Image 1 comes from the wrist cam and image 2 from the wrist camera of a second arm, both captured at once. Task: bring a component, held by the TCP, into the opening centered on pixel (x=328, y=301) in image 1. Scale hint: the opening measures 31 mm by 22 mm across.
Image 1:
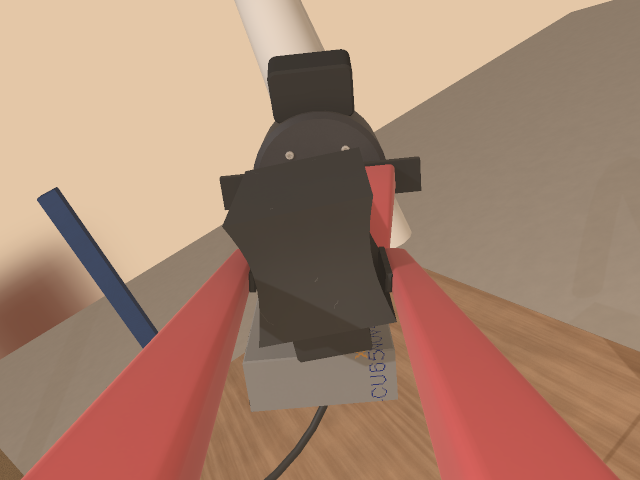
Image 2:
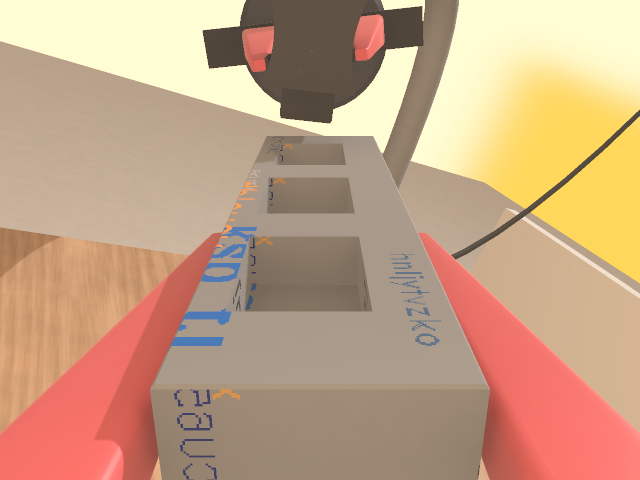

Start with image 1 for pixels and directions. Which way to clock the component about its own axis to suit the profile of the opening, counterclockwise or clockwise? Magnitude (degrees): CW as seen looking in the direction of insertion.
0 degrees

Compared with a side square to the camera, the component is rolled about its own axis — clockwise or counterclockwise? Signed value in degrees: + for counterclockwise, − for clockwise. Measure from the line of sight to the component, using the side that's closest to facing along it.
-5

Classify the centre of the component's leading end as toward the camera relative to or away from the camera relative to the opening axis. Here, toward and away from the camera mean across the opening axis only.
toward

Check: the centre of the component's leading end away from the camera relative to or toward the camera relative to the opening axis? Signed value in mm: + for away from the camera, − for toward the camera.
-28.9

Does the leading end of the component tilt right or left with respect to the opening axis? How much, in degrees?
right, 6 degrees

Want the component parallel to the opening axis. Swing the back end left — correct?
no

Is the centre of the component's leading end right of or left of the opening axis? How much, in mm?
right, 0.9 mm
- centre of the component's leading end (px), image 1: (334, 327)
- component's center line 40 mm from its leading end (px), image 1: (300, 183)
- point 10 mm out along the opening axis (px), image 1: (325, 272)
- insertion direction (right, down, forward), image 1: [0.10, 0.93, 0.36]
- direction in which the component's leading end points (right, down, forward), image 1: [0.21, 0.90, 0.38]
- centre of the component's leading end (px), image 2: (306, 116)
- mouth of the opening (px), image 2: (310, 153)
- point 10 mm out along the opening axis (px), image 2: (310, 122)
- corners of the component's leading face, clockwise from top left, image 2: (285, 109), (329, 114), (330, 123), (280, 118)
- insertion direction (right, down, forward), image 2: [0.00, 0.93, 0.37]
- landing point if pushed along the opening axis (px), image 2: (306, 136)
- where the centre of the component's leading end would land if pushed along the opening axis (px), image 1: (337, 351)
